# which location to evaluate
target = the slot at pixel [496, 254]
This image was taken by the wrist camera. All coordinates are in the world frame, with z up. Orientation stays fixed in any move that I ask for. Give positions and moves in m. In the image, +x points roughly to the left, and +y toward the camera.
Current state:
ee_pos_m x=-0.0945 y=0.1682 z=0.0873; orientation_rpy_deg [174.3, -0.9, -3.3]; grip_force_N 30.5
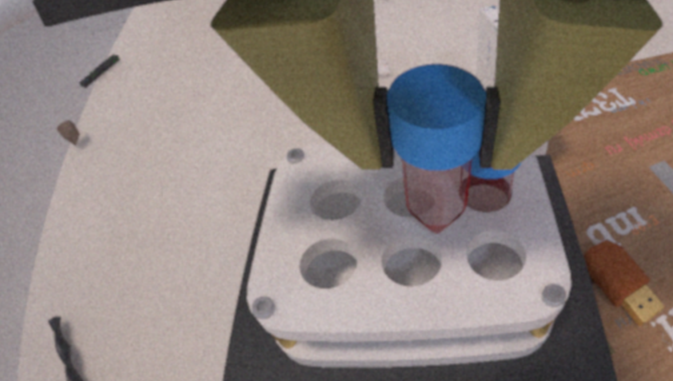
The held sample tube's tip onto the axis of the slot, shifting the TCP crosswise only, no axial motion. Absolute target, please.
x=-0.1085 y=0.1762 z=0.0873

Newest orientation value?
[174.3, -0.9, -3.3]

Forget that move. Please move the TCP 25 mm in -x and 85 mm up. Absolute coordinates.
x=-0.1195 y=0.1682 z=0.1723
